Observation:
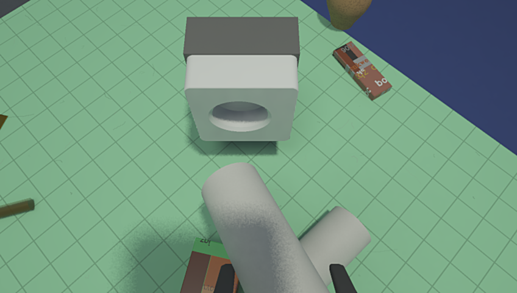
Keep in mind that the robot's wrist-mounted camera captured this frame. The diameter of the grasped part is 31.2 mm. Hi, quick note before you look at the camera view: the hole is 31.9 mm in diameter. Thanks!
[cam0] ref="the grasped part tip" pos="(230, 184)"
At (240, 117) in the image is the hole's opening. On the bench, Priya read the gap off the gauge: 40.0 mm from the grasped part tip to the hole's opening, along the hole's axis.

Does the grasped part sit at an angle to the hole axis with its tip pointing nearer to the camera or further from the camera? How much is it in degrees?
further, 20°
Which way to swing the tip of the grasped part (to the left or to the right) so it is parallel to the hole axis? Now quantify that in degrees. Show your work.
Tip at (230, 184)
50 mm back along its center line: (273, 268)
If it were straight, that would be at (226, 287)
The difference has a component of 45.3 px to the right
At about 2.22 px/mm, that's 45.3 / 2.22 = 20.4 mm
Its rear end leans asin(20.4 / 50) = 24° that way, so its tip points to the left
=> right, 24°
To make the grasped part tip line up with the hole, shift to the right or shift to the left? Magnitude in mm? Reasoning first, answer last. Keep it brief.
Tip at (230, 184), hole at (240, 117)
Gap along the axis ≈ 40.0 mm
Pushed straight in, it lands at (232, 115)
Its miss has a component of 7.8 px to the left
Scale that way ≈ 1.77 px/mm
Offset = 7.8 / 1.77 = 4.4 mm
=> right, 4.4 mm
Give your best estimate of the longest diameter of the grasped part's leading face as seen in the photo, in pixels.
60 px
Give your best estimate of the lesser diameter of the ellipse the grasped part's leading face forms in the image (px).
34 px
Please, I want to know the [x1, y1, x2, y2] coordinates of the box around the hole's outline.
[211, 103, 267, 129]
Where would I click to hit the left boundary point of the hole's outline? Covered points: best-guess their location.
(211, 116)
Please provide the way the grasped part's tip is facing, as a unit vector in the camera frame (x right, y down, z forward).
[-0.43, -0.67, 0.61]
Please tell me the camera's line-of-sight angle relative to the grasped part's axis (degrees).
56°
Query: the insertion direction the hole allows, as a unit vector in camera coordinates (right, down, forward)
[0.00, -0.92, 0.40]
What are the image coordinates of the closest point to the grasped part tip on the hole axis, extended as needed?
(238, 185)
